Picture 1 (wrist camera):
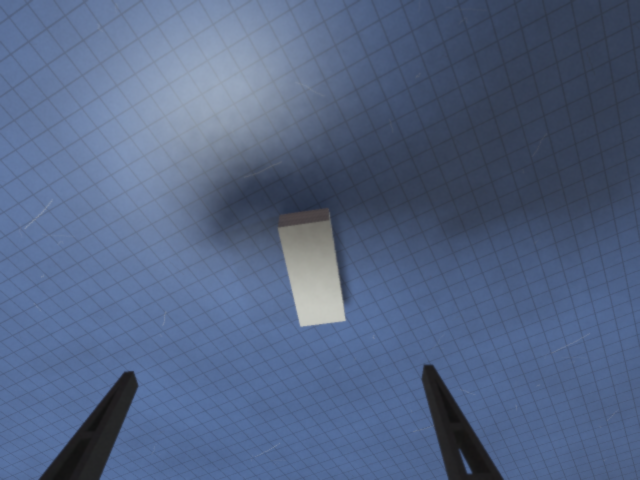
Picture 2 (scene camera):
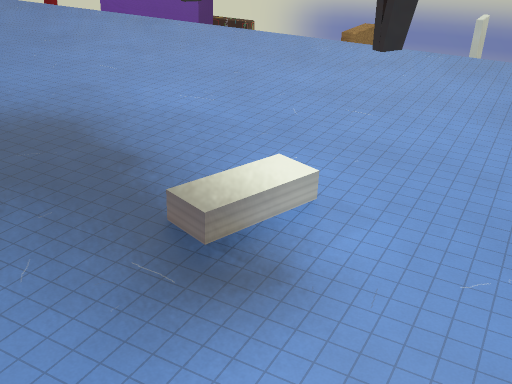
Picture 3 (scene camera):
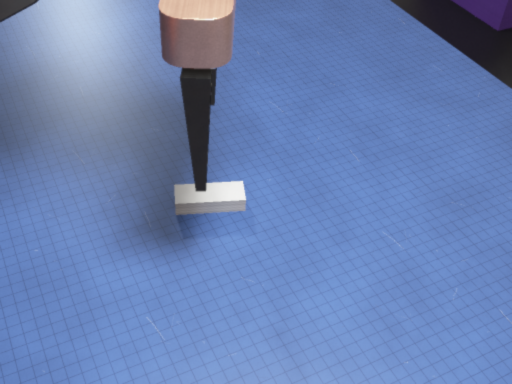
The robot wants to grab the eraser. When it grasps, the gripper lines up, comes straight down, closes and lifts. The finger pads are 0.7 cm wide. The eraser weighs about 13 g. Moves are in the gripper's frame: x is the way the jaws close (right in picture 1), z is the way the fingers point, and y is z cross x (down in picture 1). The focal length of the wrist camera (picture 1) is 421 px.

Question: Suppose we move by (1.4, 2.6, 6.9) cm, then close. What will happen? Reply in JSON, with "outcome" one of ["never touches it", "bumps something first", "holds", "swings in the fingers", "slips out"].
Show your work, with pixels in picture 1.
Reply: Open fingertips: (224, 308) and (414, 304)
Their height above the table: 0.4 cm
Way in: clear.
The fingers overlap it by 0.9 cm from their tips.
Width at the pads: 2.3 cm
Once gripped, the pads press on it head-on.
Weight: about 13 g
Center of mass: (313, 269), 2.5 cm horizontally from the middle of where it's gripped
The pads can hold that.
Answer: {"outcome": "holds"}
